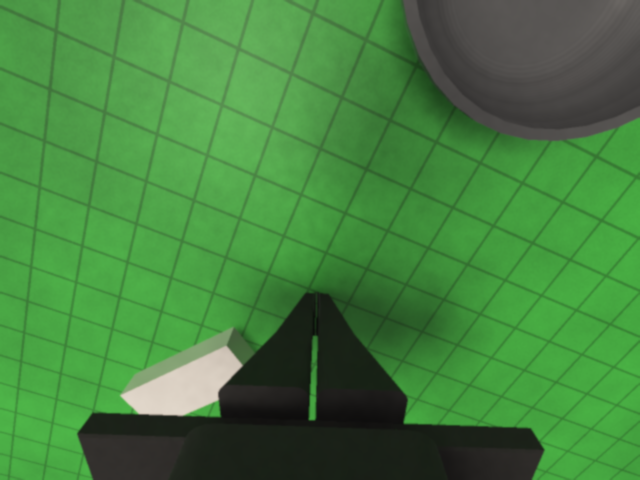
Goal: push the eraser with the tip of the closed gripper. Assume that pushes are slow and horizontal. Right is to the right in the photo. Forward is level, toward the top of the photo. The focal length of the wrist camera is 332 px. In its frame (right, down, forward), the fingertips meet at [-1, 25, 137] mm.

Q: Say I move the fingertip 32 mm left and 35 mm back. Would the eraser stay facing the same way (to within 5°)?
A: No

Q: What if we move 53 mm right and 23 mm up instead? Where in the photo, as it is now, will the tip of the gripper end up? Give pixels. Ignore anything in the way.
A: [466, 338]
